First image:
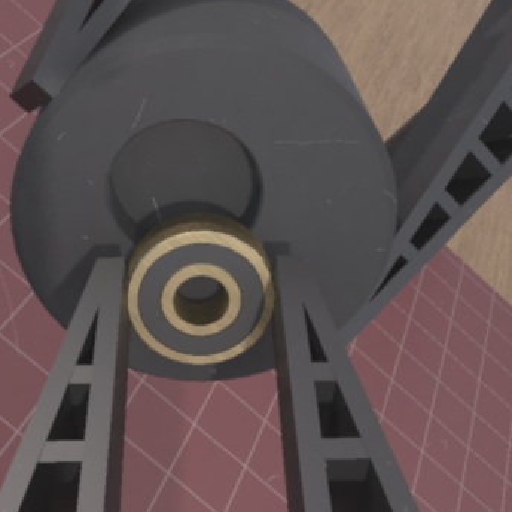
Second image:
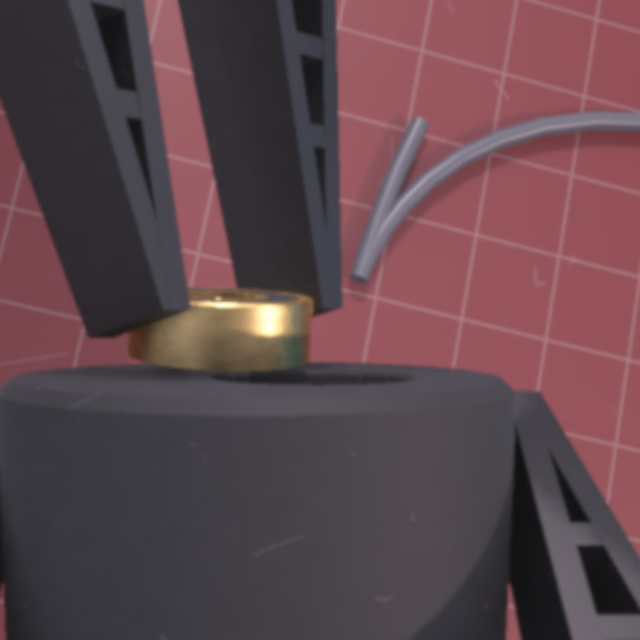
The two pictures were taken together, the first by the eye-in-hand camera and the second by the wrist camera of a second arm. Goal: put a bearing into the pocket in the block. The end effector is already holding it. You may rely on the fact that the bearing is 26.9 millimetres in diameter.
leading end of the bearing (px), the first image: [199, 279]
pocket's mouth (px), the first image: [184, 195]
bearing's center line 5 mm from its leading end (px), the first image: [200, 291]
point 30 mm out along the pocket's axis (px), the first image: [182, 281]
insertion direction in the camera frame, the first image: [0.02, -0.55, 0.84]
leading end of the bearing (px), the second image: [219, 356]
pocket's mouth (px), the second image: [312, 376]
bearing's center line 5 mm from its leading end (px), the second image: [220, 322]
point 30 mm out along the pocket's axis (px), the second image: [314, 154]
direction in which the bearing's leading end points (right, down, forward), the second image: [-0.04, 0.97, 0.24]
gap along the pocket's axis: 2.4 mm
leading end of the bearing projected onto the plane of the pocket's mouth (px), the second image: [219, 372]
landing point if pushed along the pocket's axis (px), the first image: [199, 272]
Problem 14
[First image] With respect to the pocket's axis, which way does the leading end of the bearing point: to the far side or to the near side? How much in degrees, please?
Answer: far side, 5°
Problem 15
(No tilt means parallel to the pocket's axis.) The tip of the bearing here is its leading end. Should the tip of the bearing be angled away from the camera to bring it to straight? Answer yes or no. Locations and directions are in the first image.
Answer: no
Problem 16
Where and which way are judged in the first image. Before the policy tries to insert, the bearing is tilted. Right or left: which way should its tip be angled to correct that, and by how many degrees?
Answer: Right, 2 degrees
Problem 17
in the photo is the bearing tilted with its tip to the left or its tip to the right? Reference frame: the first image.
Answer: left
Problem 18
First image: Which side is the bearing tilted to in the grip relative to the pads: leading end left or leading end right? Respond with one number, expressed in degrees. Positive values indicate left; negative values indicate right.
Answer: 2
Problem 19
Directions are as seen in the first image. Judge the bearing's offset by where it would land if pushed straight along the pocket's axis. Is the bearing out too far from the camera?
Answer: Yes
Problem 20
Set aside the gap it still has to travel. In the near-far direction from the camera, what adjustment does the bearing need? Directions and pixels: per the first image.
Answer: Move it nearer the camera.
